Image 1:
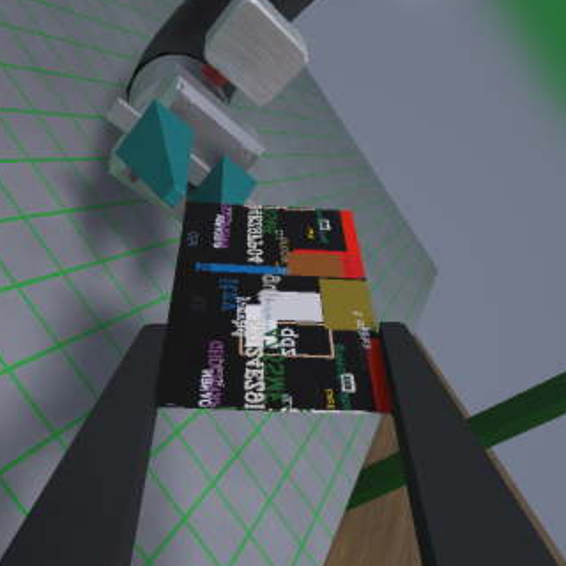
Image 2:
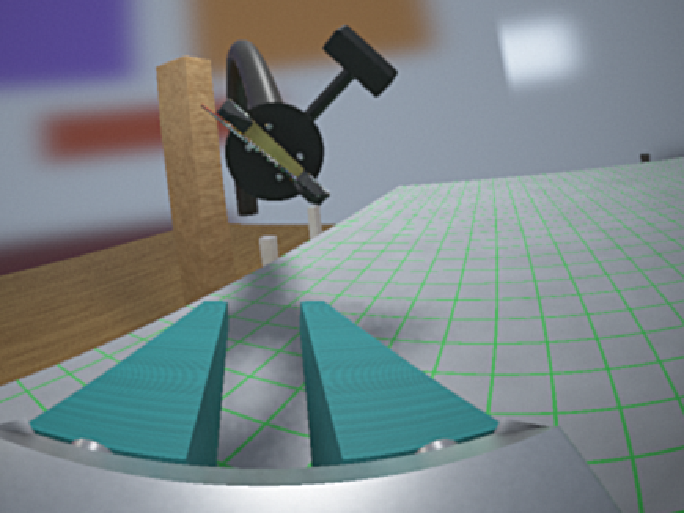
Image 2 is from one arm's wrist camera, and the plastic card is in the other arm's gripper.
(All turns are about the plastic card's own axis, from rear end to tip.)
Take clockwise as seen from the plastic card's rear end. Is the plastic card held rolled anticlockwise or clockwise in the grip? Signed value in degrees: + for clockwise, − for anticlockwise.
+4.9
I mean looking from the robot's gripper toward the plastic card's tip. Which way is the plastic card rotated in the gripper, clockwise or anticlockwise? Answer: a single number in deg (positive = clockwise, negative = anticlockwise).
+4.9
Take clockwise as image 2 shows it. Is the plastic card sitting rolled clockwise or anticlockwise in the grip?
Anticlockwise
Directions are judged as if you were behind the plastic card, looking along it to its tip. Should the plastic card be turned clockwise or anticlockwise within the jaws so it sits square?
Anticlockwise
